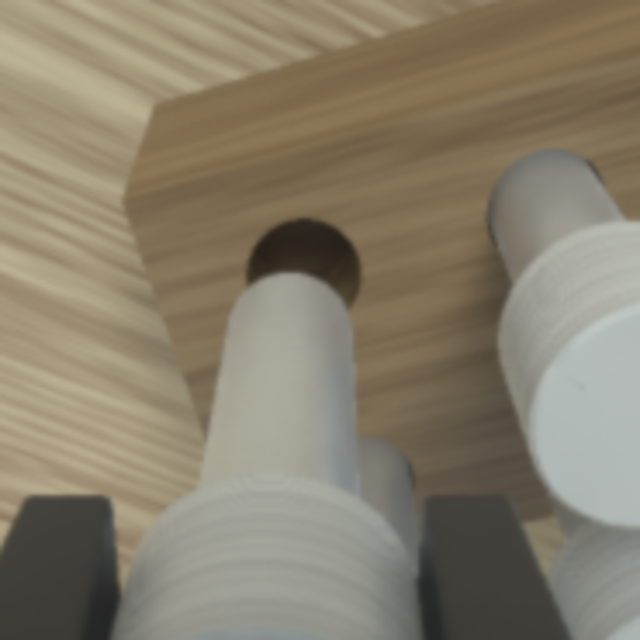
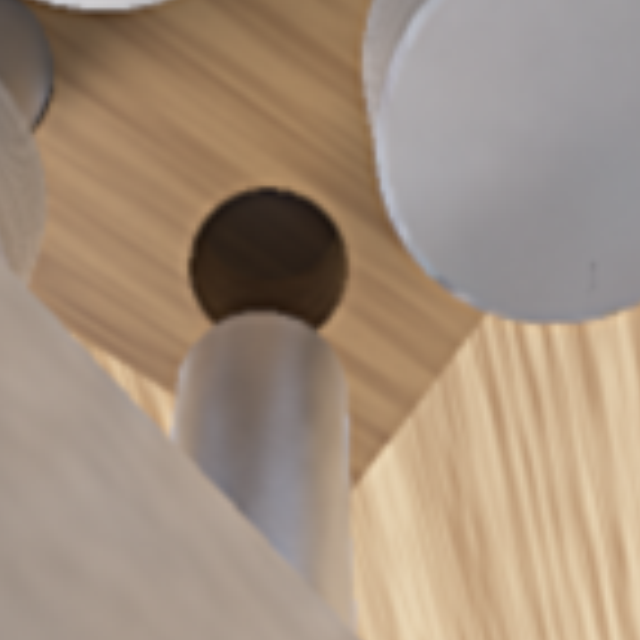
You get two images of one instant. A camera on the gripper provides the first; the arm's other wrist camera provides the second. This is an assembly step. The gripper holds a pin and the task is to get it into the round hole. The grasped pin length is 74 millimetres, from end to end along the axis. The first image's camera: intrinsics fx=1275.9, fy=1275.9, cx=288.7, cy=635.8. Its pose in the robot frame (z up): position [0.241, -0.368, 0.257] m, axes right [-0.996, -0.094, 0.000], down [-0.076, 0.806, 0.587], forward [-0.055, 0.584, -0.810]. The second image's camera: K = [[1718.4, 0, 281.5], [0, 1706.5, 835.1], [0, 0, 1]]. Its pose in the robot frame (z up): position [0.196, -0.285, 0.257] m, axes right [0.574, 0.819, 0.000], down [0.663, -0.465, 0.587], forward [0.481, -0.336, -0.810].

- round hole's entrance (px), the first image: x=304, y=276
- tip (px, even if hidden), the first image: x=290, y=331
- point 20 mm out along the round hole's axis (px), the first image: x=305, y=342
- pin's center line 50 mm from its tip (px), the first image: x=274, y=571
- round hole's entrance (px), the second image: x=268, y=269
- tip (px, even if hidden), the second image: x=262, y=388
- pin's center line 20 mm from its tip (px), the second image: x=255, y=509
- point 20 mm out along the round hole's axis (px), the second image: x=267, y=350
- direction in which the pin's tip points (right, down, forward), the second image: [0.01, -0.62, 0.78]
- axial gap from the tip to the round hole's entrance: 21.5 mm
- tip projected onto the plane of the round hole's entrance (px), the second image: x=264, y=298
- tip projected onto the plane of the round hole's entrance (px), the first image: x=290, y=260
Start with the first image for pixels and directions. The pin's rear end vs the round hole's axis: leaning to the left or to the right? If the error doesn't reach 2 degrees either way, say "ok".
ok
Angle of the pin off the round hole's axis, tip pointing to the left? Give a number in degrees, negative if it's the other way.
-1
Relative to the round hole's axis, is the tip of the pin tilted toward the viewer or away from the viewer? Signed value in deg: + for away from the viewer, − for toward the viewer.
2
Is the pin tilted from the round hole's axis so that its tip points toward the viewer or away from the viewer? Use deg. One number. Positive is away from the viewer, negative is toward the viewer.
2
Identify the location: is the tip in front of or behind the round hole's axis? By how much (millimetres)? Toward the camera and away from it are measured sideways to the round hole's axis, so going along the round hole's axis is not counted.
in front, 2.0 mm
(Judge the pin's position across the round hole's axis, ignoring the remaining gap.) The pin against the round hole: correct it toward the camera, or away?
away
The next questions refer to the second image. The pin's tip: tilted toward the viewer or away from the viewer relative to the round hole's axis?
toward
